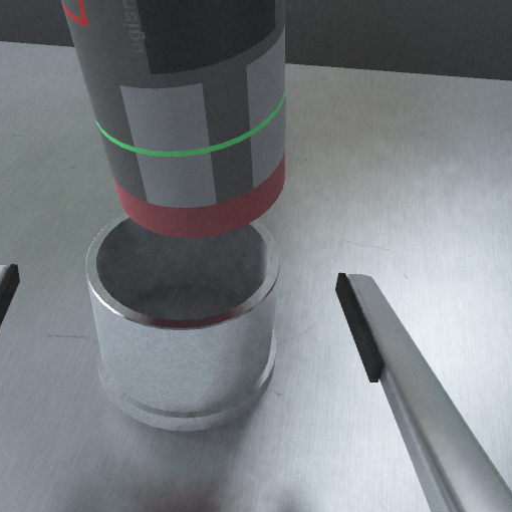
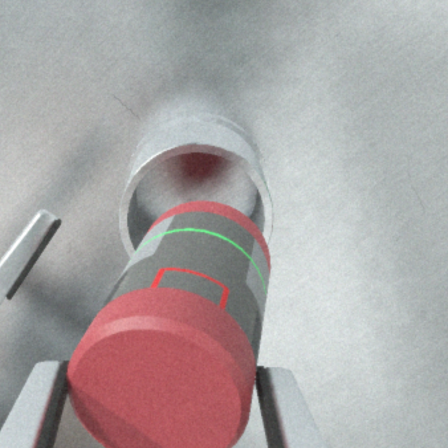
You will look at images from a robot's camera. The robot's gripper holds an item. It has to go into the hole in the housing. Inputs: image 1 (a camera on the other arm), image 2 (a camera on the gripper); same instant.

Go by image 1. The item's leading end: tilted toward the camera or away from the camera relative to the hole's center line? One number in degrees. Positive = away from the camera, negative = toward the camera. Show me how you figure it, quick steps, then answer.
If it were straight, the item would be seen about 55° from end-on
It's seen about 49° from end-on
Its rear end leans 55 - 49 = 6° toward the camera, so its leading end points away from the camera
Answer: 6

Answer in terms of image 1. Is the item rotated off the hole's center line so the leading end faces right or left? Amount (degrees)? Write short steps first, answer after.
Leading end at [200, 182]
30 mm back along its center line: [186, 81]
If it were straight, that would be at [200, 73]
The difference has a component of 14.5 px left
At about 4.43 px/mm, that's 14.5 / 4.43 = 3.3 mm
Its rear end leans asin(3.3 / 30) = 6° that way, so its leading end points right
Answer: 6° right

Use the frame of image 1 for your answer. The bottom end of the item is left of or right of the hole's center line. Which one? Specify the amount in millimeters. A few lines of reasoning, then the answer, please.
Leading end at [200, 182], hole at [182, 255]
Gap along the axis ≈ 26.8 mm
Pushed straight in, it lands at [201, 258]
Its miss has a component of 18.6 px right
Scale that way ≈ 3.4 px/mm
Offset = 18.6 / 3.4 = 5.5 mm
Answer: 5.5 mm right
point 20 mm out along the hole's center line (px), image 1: [180, 201]
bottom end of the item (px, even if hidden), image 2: [205, 262]
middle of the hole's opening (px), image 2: [195, 223]
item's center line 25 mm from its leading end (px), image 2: [193, 296]
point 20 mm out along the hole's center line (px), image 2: [195, 242]
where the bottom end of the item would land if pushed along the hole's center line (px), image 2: [204, 234]
